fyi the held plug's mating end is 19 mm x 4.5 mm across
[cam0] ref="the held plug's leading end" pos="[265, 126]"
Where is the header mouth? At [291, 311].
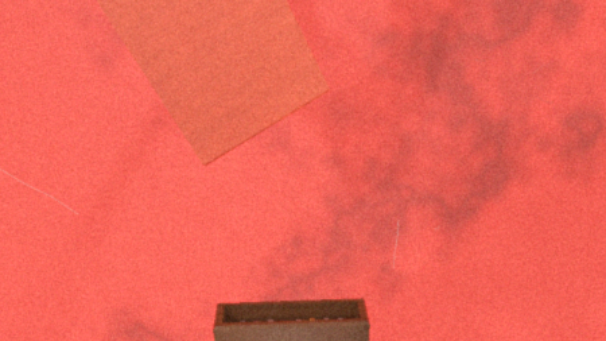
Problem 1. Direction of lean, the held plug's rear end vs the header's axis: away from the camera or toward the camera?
Away
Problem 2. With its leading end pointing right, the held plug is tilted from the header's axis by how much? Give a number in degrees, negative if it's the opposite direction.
28
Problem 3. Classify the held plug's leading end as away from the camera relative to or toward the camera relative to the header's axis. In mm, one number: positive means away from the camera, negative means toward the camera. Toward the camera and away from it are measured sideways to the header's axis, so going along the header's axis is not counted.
10
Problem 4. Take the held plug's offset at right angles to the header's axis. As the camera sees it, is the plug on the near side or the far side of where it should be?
the far side
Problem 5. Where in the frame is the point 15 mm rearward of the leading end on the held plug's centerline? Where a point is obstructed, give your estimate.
[200, 10]
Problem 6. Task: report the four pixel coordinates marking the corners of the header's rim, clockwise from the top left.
[224, 305], [357, 301], [360, 318], [221, 323]
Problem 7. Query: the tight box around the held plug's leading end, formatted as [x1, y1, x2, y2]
[204, 84, 330, 167]
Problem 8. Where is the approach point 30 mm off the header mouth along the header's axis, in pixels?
[282, 80]
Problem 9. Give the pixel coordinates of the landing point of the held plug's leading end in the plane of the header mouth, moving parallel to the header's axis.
[274, 278]
